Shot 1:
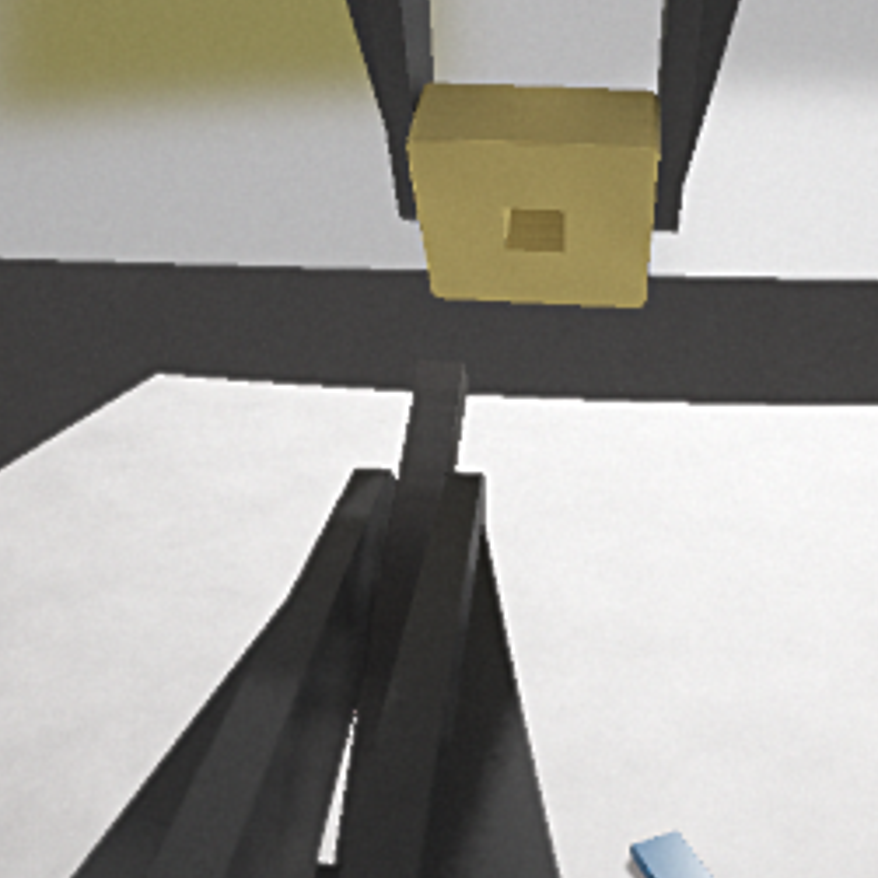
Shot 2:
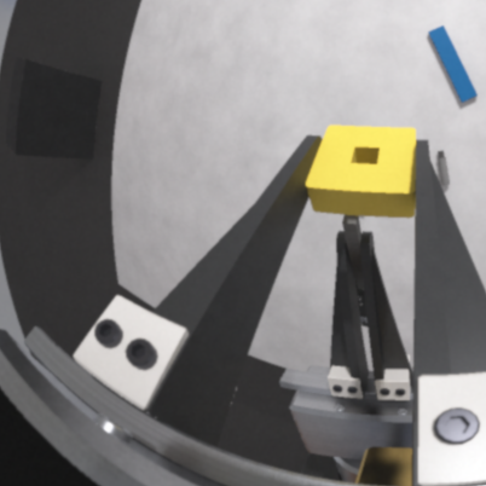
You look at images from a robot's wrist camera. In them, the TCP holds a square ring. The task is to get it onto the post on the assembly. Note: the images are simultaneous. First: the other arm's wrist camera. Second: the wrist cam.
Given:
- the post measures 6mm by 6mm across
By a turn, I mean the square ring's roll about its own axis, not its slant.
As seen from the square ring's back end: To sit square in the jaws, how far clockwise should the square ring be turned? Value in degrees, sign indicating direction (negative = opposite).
0.0
